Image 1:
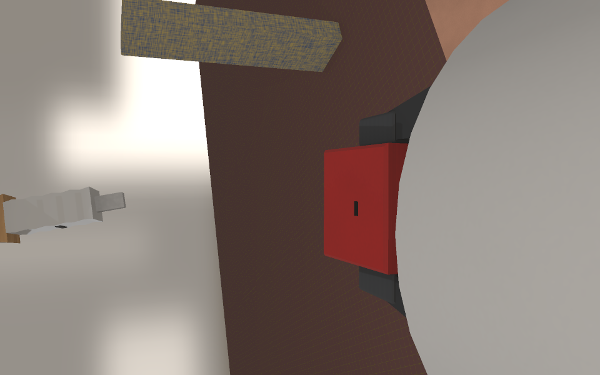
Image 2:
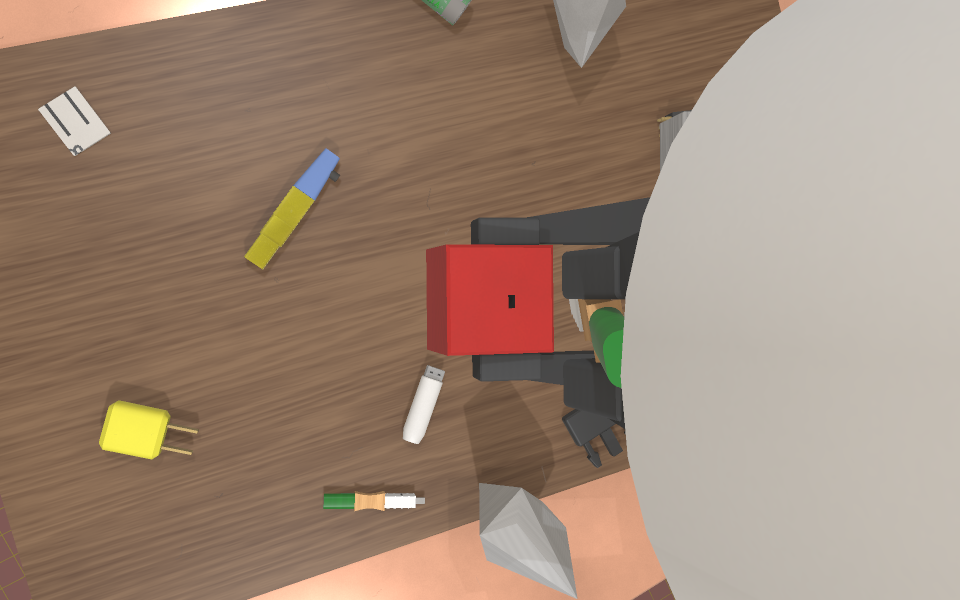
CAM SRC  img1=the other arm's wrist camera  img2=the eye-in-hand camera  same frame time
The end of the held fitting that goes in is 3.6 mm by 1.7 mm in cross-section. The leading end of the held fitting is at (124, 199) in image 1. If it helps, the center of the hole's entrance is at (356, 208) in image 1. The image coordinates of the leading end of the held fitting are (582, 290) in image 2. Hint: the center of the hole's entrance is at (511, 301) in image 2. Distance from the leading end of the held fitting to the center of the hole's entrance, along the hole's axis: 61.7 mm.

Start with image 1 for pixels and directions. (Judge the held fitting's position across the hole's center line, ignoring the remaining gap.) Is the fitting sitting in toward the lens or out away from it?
out
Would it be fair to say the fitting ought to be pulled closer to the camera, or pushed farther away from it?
pulled
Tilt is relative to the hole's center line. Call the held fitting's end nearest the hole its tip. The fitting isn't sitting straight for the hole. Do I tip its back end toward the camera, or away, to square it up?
Toward
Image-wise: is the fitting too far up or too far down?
Too far up
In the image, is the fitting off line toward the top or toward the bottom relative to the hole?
Toward the top
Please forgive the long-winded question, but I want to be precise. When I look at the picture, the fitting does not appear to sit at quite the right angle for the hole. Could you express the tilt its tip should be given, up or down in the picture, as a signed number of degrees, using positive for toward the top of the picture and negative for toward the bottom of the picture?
-9.0°
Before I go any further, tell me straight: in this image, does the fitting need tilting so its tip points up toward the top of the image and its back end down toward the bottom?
No
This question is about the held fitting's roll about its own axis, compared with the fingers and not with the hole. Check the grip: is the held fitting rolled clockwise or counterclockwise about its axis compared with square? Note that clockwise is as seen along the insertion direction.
Counterclockwise
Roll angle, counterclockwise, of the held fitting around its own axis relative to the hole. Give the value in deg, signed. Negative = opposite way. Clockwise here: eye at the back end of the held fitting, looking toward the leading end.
11.6
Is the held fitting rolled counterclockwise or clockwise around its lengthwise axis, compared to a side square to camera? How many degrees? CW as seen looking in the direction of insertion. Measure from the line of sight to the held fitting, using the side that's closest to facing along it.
Unclear from this view: somewhere between 17.0° clockwise and 14.0° counterclockwise. A closer look or another angle would help.
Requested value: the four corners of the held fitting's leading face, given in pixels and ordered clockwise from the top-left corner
(122, 191), (124, 192), (126, 207), (124, 206)
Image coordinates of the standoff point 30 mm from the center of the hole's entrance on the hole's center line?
(255, 211)
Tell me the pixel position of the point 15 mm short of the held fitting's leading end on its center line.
(58, 211)
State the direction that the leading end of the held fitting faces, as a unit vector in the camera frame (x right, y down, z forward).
[0.98, -0.17, 0.11]
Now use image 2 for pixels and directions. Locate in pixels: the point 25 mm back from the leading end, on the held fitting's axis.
(595, 311)
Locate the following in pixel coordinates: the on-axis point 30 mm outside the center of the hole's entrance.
(546, 302)
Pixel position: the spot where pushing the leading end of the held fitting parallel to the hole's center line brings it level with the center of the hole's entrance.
(500, 291)
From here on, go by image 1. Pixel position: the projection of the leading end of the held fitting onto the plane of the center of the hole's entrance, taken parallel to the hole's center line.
(349, 196)
